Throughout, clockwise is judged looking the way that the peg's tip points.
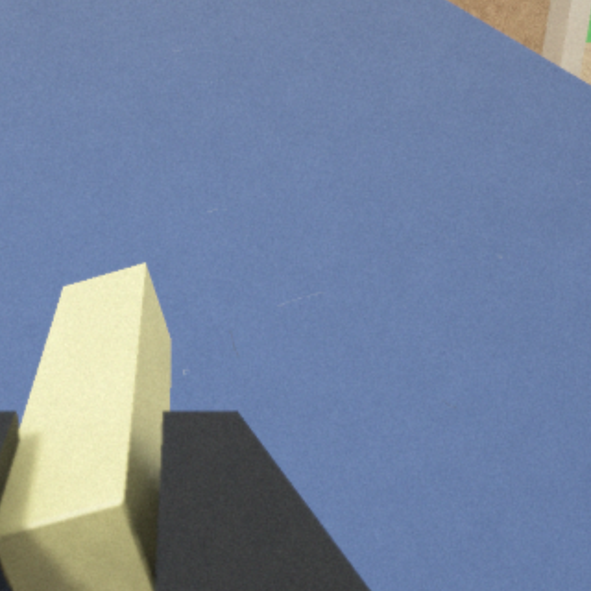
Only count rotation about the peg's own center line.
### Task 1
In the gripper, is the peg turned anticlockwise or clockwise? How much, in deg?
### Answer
Anticlockwise, 16.9°

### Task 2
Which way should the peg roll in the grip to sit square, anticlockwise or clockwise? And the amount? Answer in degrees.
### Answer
Clockwise, 16.9°

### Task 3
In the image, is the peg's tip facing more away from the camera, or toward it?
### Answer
Away
